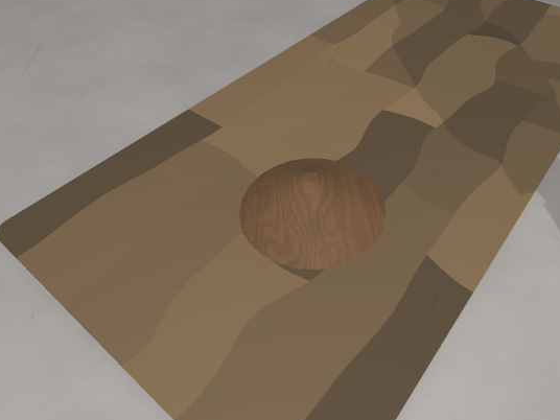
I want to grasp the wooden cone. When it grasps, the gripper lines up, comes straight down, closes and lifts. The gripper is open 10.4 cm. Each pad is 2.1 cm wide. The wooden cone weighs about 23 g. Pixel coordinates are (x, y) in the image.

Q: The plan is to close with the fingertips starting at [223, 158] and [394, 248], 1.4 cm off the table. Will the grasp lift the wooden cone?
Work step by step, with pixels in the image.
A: Way in: clear.
The fingers overlap it by 0.9 cm from their tips.
They meet a corner or a slope.
That's too steep for friction to hold.
Answer: No.
